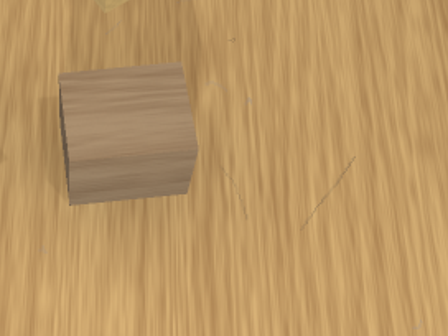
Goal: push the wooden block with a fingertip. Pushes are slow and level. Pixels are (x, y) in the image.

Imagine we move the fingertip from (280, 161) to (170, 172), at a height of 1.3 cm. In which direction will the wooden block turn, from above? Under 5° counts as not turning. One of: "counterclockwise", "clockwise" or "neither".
clockwise
